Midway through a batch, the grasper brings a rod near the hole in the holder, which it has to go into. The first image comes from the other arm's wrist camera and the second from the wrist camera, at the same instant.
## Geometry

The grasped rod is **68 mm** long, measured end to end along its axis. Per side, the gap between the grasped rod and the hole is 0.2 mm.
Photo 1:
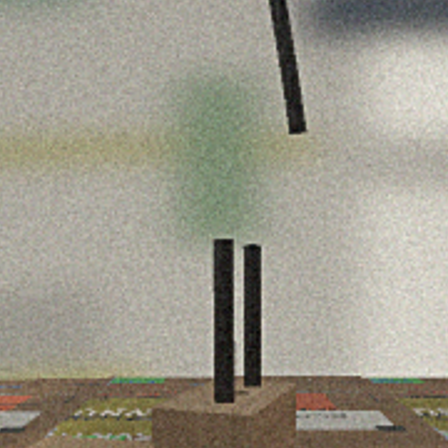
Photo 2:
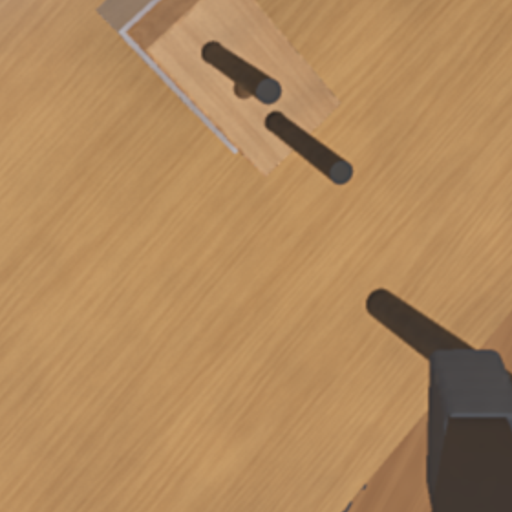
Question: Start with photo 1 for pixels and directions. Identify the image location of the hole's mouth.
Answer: (239, 393)
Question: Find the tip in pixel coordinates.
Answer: (298, 133)
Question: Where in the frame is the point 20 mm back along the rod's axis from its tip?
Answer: (289, 72)
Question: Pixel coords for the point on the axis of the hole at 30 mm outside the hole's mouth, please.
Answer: (239, 291)
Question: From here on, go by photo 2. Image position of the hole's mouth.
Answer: (244, 87)
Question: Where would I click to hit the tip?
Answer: (380, 303)
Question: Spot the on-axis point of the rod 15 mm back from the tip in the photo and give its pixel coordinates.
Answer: (412, 326)
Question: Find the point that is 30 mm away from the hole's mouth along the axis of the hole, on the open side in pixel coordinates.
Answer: (283, 116)
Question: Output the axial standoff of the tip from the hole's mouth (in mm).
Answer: 80.1
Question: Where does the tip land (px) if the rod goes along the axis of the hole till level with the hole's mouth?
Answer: (247, 170)
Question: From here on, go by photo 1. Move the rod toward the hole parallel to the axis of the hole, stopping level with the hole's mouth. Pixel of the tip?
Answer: (299, 385)
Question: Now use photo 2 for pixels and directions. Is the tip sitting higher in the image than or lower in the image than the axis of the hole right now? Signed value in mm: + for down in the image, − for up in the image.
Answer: 22.4
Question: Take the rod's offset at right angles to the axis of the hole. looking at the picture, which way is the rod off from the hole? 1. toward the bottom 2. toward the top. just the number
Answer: 1
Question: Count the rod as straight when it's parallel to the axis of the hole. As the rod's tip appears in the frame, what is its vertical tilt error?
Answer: Tip tilted down
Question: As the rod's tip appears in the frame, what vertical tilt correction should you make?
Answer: Tip tilted up
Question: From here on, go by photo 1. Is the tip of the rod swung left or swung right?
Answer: It's swung right.
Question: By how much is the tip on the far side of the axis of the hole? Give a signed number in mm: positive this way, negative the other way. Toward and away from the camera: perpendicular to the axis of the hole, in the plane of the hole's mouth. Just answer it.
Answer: 13.0
